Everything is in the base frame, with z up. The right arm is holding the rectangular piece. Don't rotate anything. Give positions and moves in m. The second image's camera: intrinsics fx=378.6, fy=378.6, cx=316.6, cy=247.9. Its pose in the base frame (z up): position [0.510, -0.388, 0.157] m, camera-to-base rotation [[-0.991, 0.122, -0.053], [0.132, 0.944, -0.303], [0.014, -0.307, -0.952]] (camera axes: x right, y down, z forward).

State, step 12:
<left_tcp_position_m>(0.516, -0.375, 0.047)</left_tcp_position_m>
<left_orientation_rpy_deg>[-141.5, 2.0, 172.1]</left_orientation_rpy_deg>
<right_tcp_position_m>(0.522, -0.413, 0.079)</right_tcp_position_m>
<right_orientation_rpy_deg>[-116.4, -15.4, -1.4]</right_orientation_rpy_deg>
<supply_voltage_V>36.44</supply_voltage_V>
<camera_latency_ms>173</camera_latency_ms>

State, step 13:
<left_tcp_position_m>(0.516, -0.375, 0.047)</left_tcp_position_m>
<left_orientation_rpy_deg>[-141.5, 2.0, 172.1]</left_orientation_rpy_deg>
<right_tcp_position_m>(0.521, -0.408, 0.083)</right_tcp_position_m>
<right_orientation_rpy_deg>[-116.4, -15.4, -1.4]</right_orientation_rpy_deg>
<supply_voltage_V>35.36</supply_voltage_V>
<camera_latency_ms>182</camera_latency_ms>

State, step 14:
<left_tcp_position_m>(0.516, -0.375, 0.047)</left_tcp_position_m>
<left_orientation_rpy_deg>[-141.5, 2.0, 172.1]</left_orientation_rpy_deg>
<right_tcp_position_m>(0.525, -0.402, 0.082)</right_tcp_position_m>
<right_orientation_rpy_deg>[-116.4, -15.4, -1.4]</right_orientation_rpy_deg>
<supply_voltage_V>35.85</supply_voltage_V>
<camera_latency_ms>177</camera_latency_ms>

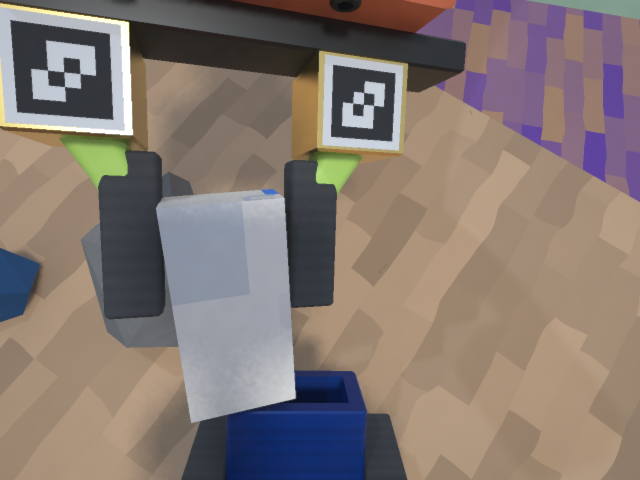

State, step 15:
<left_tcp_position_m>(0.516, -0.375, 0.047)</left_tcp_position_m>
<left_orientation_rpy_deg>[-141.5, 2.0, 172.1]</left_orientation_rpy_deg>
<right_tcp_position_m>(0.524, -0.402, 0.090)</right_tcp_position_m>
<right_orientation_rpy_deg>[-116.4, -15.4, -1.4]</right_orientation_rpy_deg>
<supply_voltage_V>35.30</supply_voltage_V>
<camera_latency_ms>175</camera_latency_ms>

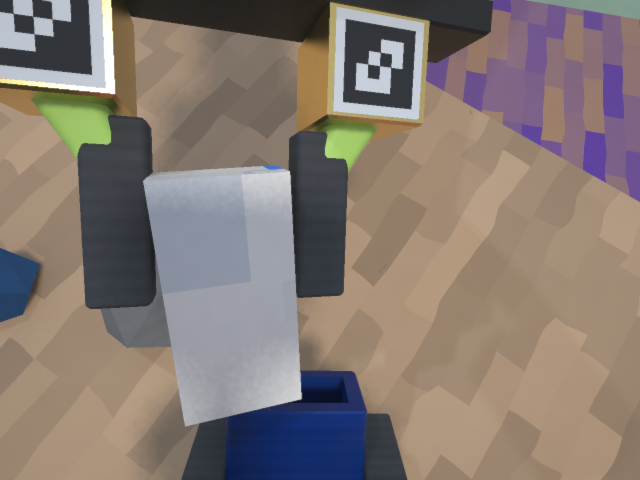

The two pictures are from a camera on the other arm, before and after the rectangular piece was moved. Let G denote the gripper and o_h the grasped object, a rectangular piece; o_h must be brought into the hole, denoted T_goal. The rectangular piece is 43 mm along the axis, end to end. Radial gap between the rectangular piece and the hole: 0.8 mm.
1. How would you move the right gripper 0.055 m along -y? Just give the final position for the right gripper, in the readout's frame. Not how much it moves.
(0.524, -0.457, 0.090)
